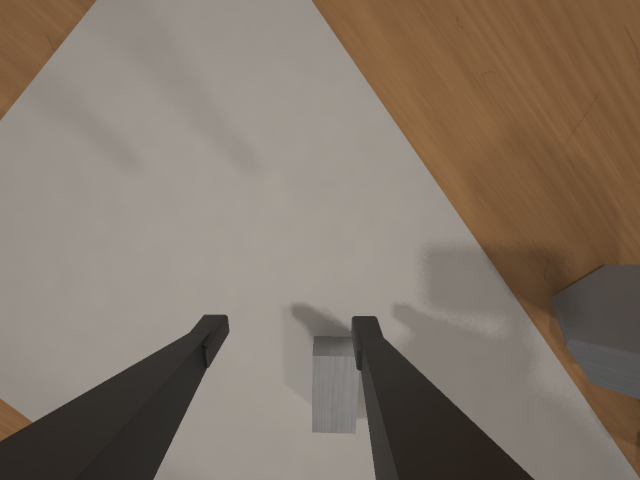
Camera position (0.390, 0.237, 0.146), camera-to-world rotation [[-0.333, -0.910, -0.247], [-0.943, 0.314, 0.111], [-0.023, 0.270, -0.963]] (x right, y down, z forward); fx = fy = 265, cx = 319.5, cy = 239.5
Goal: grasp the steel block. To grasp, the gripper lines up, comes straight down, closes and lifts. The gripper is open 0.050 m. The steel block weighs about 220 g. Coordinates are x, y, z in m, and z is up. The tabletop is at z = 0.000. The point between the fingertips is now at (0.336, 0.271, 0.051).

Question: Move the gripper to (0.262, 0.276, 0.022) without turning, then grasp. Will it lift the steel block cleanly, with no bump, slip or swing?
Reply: No.
